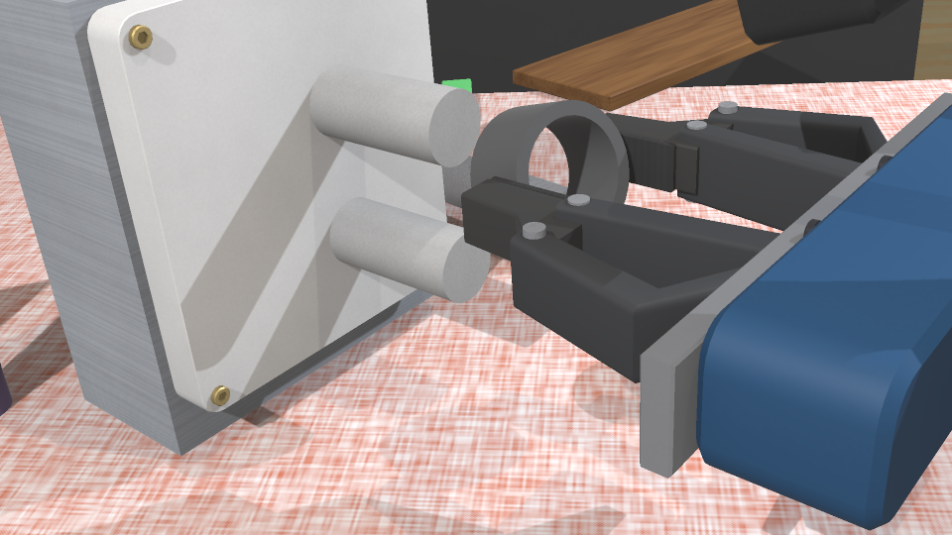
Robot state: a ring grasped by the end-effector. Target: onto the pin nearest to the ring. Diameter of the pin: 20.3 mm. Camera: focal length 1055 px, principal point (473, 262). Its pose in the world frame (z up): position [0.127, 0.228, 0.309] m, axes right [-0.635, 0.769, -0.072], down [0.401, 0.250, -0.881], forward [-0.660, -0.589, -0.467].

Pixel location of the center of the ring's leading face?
(526, 175)
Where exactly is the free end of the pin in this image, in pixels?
(455, 128)
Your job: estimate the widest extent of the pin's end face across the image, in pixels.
80 px
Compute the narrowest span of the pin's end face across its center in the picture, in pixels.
50 px
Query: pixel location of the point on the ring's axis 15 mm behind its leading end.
(565, 173)
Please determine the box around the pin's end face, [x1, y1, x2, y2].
[428, 88, 480, 167]
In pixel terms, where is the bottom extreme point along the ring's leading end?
(517, 242)
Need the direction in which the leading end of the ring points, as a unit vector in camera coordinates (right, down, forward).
[-0.56, -0.05, 0.83]
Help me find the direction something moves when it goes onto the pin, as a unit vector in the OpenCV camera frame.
[-0.77, -0.25, 0.59]
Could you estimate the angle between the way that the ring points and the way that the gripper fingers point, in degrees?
22 deg
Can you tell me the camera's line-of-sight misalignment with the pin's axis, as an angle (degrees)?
51 deg
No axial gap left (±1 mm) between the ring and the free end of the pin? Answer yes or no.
No
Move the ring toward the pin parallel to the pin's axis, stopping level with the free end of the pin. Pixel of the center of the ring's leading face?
(446, 155)
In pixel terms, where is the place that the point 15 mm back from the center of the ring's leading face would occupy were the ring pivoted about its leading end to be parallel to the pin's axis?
(578, 188)
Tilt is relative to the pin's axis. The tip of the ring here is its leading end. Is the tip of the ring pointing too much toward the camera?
No
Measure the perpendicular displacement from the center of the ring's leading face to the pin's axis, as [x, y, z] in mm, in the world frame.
[-4.1, 0.0, 5.9]
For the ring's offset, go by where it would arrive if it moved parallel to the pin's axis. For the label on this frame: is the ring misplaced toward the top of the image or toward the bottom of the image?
Bottom
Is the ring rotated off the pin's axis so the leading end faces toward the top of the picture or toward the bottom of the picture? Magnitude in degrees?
Down, 10 deg
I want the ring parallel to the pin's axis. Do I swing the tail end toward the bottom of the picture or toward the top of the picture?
Down
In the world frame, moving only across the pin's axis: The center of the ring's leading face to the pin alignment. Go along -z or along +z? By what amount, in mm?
+z, 5.9 mm
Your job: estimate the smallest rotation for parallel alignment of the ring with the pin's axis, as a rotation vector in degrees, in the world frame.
[-18, 0, 12]
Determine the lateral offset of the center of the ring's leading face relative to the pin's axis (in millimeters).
7.2 mm
